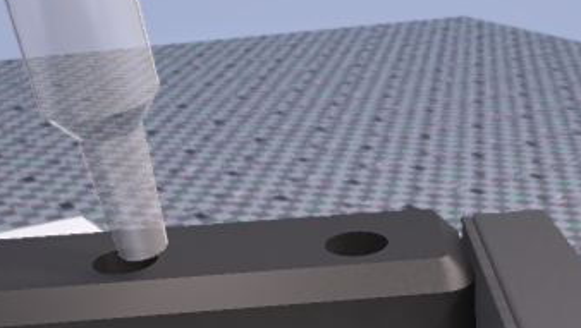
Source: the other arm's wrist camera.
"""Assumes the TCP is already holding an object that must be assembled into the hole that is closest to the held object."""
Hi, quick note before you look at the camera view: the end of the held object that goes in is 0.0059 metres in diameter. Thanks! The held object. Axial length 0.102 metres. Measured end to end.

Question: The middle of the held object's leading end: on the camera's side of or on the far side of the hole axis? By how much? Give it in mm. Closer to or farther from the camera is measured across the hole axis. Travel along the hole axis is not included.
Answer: Camera's side, 4.2 mm
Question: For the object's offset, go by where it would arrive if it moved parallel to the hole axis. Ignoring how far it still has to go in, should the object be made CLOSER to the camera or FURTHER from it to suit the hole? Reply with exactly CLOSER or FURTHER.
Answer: FURTHER
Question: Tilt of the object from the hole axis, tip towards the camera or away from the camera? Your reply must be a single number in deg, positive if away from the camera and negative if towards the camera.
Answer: 6
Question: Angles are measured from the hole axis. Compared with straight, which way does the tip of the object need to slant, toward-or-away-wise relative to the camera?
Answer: Toward the camera
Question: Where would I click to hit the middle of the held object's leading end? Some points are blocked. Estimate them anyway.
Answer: (143, 247)
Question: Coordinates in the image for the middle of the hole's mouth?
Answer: (125, 260)
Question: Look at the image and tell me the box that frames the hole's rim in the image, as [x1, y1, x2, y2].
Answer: [92, 247, 158, 274]
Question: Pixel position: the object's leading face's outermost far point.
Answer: (141, 236)
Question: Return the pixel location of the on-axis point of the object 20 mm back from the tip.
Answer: (86, 50)
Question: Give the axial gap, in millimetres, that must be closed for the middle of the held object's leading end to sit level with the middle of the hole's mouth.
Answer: 2.8 mm
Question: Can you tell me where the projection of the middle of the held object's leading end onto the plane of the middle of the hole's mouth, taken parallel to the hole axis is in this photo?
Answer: (146, 274)
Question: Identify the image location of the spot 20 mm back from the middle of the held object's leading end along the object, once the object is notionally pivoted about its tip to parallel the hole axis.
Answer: (115, 40)
